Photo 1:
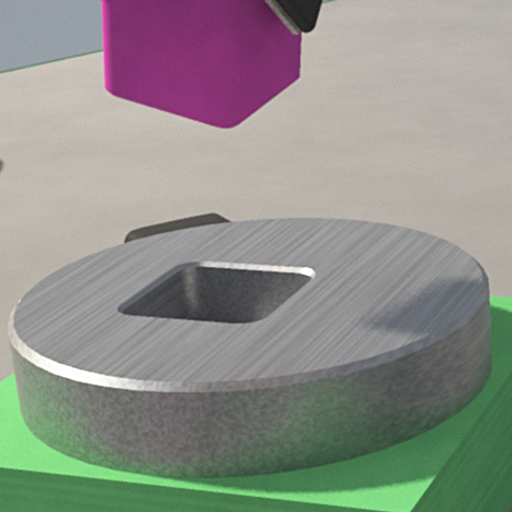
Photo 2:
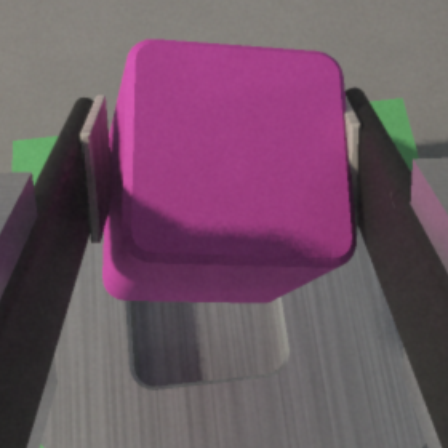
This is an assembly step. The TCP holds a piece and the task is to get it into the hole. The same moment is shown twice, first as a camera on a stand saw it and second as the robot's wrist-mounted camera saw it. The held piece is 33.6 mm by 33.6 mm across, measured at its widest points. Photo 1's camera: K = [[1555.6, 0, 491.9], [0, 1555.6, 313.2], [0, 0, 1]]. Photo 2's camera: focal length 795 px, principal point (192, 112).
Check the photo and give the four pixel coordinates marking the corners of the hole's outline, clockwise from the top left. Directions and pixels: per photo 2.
(125, 242), (265, 226), (288, 370), (134, 388)
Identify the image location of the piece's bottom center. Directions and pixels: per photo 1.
(204, 85)
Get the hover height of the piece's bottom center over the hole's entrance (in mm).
48
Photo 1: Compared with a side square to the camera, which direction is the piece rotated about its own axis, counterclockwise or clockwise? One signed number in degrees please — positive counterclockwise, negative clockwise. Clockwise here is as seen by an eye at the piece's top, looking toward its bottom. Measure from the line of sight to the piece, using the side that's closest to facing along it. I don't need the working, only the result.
-31
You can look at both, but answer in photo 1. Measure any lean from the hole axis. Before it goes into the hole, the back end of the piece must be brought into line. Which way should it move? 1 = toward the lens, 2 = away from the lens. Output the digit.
2
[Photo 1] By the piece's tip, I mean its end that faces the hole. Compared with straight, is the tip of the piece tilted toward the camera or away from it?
The tip is tilted 14° away from the camera.
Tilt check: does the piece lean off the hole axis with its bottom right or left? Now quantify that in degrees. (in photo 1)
6° left
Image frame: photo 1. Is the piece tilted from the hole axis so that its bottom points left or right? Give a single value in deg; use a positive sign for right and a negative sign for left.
-6
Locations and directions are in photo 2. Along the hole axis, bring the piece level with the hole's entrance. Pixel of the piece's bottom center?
(202, 288)
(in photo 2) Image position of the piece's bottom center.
(193, 212)
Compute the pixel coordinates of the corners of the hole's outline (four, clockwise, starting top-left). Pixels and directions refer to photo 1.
(113, 312), (186, 261), (318, 270), (255, 323)
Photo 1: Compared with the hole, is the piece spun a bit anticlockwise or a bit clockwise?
clockwise
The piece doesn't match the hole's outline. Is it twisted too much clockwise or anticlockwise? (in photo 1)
clockwise
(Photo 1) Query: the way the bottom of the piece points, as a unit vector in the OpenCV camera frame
[-0.11, 0.82, 0.56]
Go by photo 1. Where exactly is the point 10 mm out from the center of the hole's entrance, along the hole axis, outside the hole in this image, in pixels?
(214, 250)
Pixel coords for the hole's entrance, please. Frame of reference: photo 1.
(218, 290)
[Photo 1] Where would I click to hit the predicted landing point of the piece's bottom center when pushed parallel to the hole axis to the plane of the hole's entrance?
(226, 285)
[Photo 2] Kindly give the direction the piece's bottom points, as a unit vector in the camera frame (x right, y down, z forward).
[-0.17, 0.35, 0.92]
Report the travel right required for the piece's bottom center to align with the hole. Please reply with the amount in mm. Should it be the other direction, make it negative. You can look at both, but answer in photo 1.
-2
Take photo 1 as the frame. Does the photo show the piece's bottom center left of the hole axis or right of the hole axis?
Right
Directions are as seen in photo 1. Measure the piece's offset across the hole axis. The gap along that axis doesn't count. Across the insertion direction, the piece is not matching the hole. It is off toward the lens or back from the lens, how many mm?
Back from the lens, 3 mm.
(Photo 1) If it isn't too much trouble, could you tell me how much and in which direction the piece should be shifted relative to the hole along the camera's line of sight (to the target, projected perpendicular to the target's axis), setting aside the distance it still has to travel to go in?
3 mm toward the camera
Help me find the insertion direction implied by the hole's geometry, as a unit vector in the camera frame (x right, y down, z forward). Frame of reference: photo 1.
[0.04, 0.93, 0.36]
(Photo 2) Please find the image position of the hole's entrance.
(203, 303)
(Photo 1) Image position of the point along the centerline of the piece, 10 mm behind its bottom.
(204, 44)
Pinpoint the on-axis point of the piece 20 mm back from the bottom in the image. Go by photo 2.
(214, 183)
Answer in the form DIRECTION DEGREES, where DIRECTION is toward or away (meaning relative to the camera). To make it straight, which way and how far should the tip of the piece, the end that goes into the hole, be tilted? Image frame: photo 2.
toward 10
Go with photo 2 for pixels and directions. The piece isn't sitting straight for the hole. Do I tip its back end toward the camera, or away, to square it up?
Away
